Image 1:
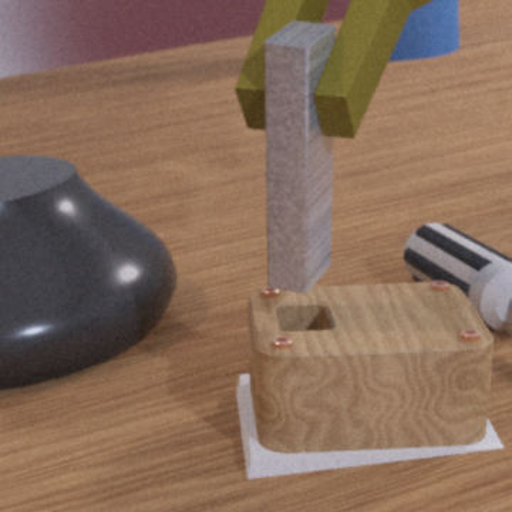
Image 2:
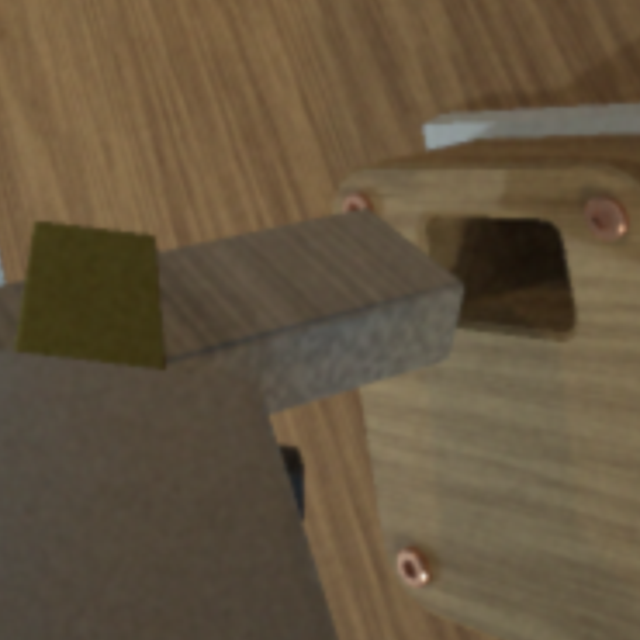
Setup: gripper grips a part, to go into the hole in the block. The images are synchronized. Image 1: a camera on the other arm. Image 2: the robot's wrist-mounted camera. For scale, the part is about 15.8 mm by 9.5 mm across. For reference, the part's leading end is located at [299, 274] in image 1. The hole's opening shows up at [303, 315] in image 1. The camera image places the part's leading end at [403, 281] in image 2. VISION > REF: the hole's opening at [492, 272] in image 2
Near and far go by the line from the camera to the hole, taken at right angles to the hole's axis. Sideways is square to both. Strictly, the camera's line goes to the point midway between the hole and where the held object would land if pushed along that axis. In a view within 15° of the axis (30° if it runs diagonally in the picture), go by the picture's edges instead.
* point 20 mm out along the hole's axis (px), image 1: [302, 229]
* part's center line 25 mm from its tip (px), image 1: [300, 165]
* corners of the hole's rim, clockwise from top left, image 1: [274, 303], [323, 301], [333, 328], [280, 330]
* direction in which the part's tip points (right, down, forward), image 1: [0.00, 0.79, 0.62]
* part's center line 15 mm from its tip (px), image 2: [290, 310]
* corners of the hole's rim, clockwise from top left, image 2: [418, 216], [554, 220], [575, 336], [435, 318]
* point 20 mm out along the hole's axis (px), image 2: [371, 315]
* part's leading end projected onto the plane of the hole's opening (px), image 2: [465, 260]
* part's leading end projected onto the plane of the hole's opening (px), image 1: [299, 320]

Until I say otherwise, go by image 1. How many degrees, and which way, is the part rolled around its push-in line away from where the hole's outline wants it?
26.8° clockwise.

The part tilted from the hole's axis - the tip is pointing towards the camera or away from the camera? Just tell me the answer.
away

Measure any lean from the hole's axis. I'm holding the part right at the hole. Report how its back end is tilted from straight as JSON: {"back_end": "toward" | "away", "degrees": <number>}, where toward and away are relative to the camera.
{"back_end": "toward", "degrees": 8.7}

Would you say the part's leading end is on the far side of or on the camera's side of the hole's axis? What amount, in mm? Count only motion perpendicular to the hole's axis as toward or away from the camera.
3.4 mm to the camera's side

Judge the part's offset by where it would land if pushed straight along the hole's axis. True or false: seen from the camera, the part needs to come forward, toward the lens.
False

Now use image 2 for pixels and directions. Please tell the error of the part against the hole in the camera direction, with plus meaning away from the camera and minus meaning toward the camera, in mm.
+2.8 mm

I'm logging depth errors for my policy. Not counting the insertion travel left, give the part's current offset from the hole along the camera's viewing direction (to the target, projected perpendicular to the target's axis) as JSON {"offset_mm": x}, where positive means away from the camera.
{"offset_mm": 2.8}
